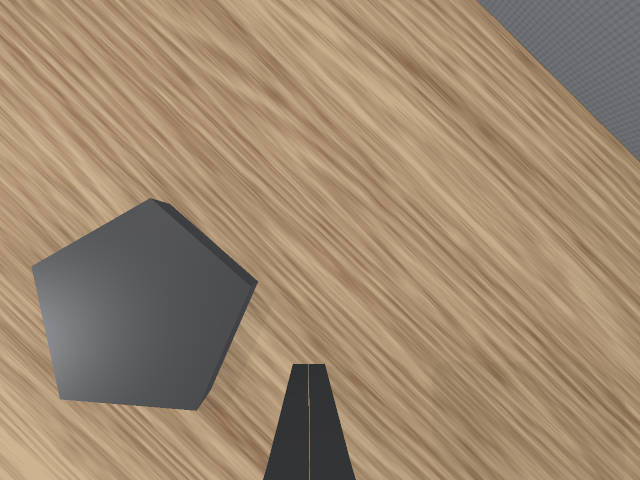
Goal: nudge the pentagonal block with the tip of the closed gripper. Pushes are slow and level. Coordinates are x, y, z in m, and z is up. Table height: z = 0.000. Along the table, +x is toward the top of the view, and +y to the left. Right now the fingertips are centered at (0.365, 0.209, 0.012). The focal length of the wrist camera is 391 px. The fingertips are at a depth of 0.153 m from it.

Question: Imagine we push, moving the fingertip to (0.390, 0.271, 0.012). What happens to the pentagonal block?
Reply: It slides along with almost no turn.
